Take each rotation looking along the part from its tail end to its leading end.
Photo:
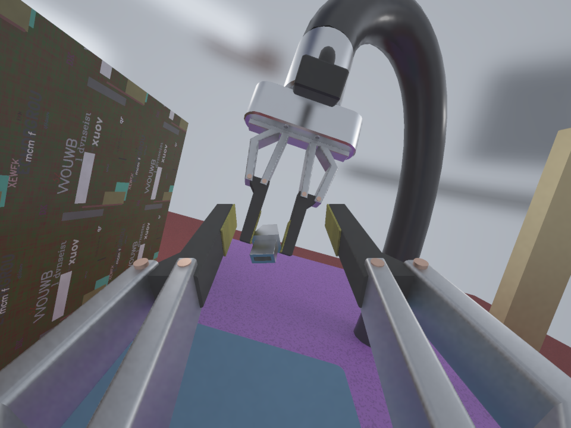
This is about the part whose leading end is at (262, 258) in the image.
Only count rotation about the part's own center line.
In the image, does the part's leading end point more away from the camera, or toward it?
toward
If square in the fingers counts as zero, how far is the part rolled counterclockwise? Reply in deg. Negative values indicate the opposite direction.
-25.0
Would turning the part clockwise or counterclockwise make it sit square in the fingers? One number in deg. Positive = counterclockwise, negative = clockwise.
25.0
